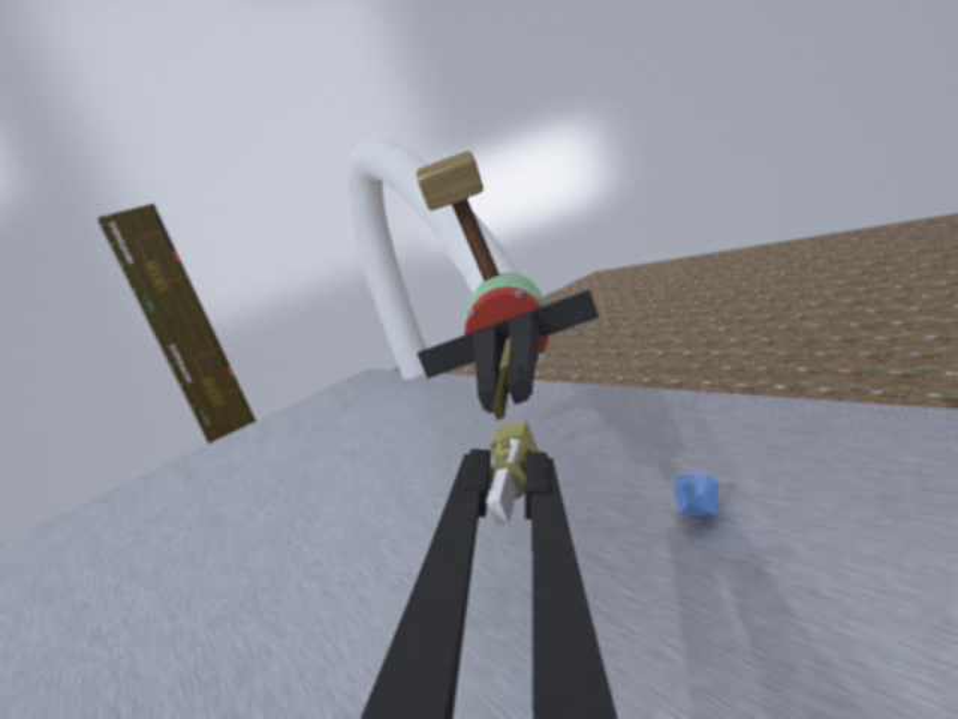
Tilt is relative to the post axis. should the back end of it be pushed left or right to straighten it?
right
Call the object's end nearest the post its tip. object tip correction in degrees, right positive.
-5
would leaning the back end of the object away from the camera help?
no
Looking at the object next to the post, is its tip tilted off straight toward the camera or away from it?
Its tip is tilted off toward the camera.
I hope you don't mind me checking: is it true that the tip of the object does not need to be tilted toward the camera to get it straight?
Yes
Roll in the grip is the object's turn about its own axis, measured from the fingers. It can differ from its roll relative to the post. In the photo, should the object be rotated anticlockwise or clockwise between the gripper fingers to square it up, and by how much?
It should be rotated 22° clockwise between the fingers.
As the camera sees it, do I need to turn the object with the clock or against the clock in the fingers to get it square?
with
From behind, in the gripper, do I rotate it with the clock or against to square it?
with
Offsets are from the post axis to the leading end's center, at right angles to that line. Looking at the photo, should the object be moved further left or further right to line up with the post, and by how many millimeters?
Further left, 9.1 mm
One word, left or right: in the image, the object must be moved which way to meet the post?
left
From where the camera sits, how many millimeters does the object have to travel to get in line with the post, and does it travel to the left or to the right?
9.1 mm, to the left
